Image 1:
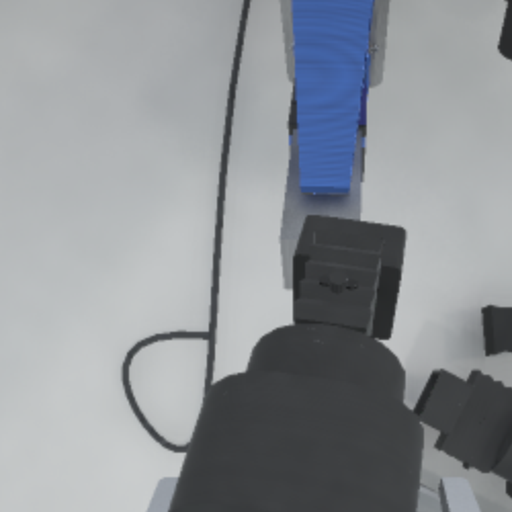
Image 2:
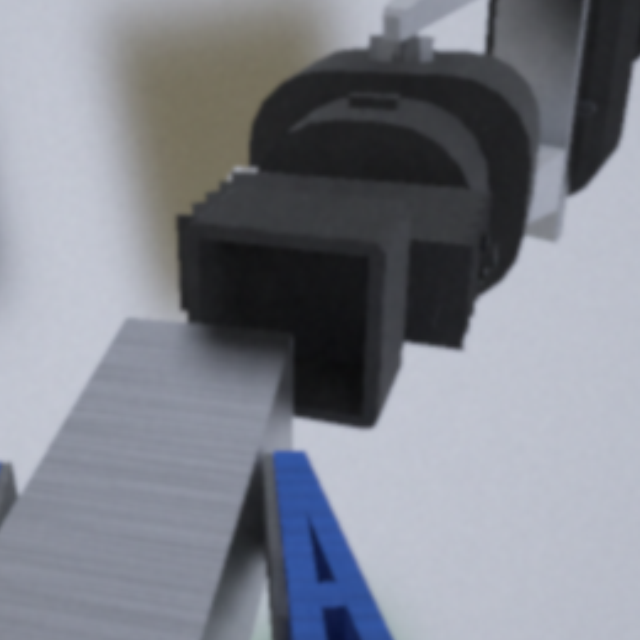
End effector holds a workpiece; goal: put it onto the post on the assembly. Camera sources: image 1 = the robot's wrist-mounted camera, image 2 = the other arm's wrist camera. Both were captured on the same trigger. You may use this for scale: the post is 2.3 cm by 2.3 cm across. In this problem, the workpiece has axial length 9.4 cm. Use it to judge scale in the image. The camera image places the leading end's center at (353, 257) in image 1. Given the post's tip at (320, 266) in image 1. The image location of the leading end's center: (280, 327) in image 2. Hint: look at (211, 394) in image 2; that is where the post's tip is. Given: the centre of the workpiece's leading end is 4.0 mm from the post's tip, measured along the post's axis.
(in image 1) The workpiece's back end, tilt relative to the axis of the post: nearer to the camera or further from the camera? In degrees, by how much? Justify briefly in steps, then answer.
If it were straight, the workpiece would be seen about 48° from end-on
It's seen about 41° from end-on
Its back end leans 48 - 41 = 7° nearer to the camera, so its leading end points further from the camera
Answer: 7 deg nearer

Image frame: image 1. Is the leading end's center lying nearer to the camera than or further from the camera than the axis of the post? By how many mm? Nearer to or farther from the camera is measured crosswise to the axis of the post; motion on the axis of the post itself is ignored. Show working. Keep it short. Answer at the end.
Image 1: leading end at (353, 257), post at (320, 266)
Image 2: leading end at (280, 327), post at (211, 394)
Let g be the gap along the axis, d the offset away from image 1's camera, and s the offset to the right in image 1
s ≈ 9.4 mm
In image 1 it looks -3.2 mm out along the axis: 0.76 g + 0.65 d - 0.02 s = -3.2
In image 2 it looks 5.3 mm across the axis (right is positive): -0.94 d - 0.35 s = 5.3
Solving: g = 3.9 mm, d = -9.1 mm
Answer: 9.1 mm nearer

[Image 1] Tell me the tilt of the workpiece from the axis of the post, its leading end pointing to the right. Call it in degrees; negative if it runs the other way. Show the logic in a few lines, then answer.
Leading end at (353, 257)
50 mm back along its center line: (324, 396)
If it were straight, that would be at (349, 413)
The difference has a component of 26.1 px to the left
At about 4.22 px/mm, that's 26.1 / 4.22 = 6.2 mm
Its back end leans asin(6.2 / 50) = 7° that way, so its leading end points to the right
Answer: 7

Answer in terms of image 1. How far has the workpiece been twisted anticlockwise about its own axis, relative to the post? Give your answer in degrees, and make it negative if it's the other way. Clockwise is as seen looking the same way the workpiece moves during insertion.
-1
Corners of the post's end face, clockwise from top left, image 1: (279, 239), (360, 241), (357, 291), (284, 289)
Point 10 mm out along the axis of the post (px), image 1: (318, 292)
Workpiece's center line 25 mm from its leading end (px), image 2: (327, 263)
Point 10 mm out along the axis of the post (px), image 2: (227, 354)
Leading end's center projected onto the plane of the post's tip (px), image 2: (275, 344)
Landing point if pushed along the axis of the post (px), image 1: (353, 247)

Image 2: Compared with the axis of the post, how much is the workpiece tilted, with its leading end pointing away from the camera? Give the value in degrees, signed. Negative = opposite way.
-4

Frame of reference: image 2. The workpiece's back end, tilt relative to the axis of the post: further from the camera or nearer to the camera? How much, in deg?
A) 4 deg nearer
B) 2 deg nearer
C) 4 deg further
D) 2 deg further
C
